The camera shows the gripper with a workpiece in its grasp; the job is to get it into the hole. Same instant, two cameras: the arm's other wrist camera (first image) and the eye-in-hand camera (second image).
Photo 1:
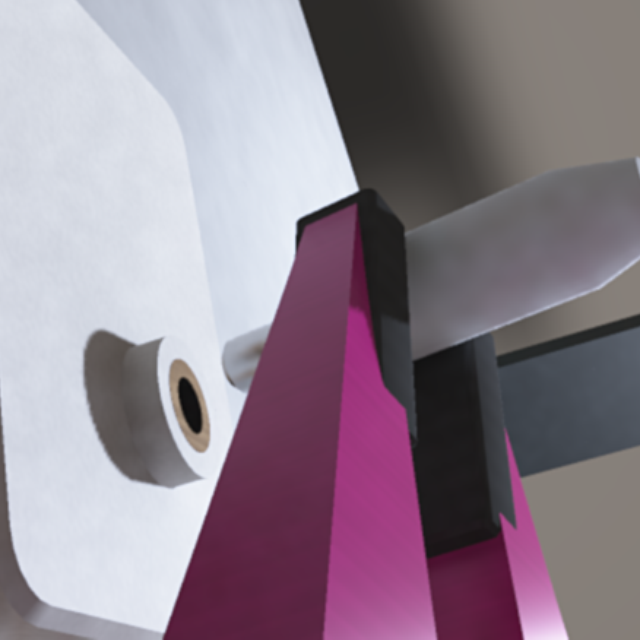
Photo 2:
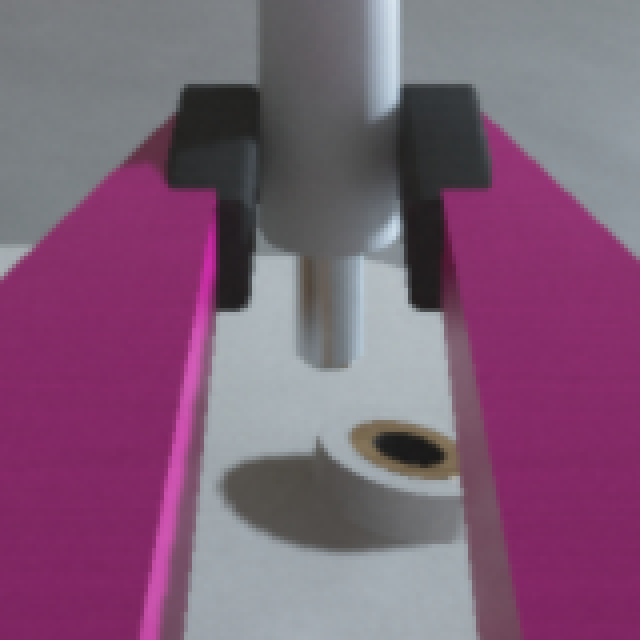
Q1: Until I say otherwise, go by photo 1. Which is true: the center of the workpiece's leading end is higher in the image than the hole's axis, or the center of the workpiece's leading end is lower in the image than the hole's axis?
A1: higher
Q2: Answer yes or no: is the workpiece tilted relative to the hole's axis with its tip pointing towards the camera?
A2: no
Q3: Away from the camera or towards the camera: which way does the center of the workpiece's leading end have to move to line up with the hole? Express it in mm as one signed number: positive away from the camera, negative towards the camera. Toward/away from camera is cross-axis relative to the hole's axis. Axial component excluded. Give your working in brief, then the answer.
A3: Photo 1: tip at (232, 369), hole at (190, 405)
Photo 2: tip at (329, 359), hole at (409, 449)
Let g be the gap along the axis, d the offset away from photo 1's camera, and s the offset downward in photo 1
s ≈ -2.2 mm
In photo 1 it looks 4.8 mm out along the axis: 0.94 g + 0.33 d = 4.8
In photo 2 it looks -7.6 mm across the axis (right is positive): 0.61 d + 0.79 s = -7.6
Solving: g = 8.5 mm, d = -9.6 mm
Answer: 9.6
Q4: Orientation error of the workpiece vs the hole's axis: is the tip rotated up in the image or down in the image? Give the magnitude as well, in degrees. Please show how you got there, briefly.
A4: Tip at (232, 369)
30 mm back along its center line: (520, 251)
If it were straight, that would be at (539, 275)
The difference has a component of 27.4 px up in the image
At about 11.48 px/mm, that's 27.4 / 11.48 = 2.4 mm
Its rear end leans asin(2.4 / 30) = 5° that way, so its tip points down in the image
Answer: down, 5°
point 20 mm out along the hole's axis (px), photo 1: (371, 350)
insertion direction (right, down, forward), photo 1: [-0.92, 0.31, 0.22]
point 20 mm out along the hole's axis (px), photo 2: (457, 219)
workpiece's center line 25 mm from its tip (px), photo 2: (328, 58)
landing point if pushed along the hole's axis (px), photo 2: (309, 459)
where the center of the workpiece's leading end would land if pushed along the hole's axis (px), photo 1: (152, 394)
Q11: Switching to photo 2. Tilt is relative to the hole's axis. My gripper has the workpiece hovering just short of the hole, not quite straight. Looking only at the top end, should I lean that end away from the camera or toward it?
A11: Away from the camera.
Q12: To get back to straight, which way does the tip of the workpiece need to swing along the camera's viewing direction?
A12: Toward the camera
